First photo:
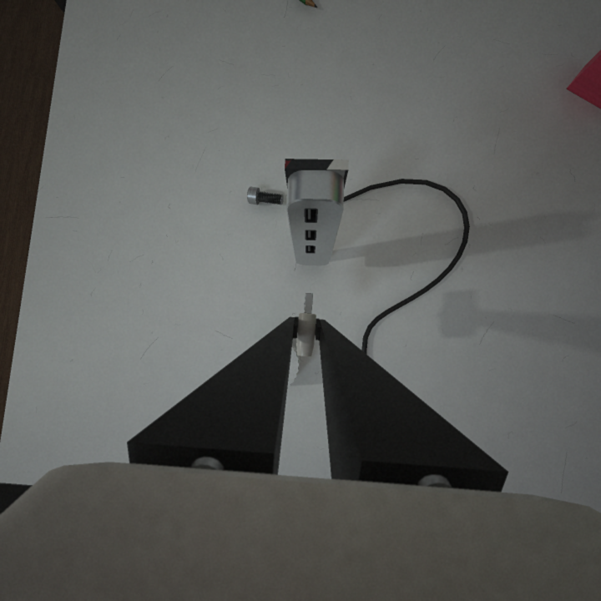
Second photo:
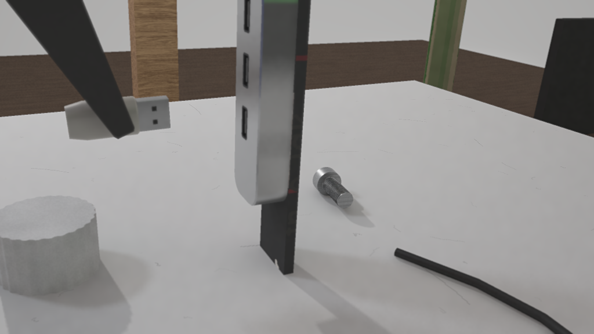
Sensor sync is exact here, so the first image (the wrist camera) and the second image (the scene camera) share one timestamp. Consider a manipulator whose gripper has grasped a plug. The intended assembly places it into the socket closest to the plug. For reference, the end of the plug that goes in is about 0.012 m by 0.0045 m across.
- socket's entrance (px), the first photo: (310, 249)
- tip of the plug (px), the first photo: (308, 294)
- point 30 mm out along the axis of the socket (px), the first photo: (308, 294)
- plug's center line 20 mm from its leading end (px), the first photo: (306, 327)
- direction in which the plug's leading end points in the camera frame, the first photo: [0.08, -0.99, 0.12]
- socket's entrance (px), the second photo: (244, 122)
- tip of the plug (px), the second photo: (168, 111)
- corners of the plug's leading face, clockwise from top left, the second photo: (166, 95), (168, 98), (170, 128), (168, 124)
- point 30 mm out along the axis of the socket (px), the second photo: (172, 128)
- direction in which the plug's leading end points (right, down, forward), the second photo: [0.91, -0.15, 0.38]
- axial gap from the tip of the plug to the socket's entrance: 31.6 mm
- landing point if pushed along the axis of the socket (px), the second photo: (245, 106)
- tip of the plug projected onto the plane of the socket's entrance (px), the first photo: (311, 245)

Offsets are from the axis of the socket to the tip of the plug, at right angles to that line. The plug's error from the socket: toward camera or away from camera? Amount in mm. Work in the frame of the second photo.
Toward camera, 2.5 mm.

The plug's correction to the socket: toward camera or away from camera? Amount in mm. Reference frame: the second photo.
Away from camera, 2.5 mm.

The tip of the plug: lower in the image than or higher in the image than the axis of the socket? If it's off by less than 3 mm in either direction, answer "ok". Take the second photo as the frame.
higher

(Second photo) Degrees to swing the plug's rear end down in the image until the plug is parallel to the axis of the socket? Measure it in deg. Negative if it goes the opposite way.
-2.1

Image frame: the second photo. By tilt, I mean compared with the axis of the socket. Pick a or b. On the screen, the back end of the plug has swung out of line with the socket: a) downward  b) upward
a

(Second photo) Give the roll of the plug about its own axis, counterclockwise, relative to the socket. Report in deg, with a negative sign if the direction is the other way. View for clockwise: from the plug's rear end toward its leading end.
-2.8

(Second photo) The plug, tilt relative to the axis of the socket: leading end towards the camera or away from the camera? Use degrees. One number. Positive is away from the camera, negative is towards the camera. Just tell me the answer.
-2.6

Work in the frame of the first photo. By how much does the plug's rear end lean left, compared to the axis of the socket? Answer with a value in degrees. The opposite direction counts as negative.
+1.9

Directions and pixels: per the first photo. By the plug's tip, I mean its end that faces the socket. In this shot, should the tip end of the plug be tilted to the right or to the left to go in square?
It should be tilted to the left.
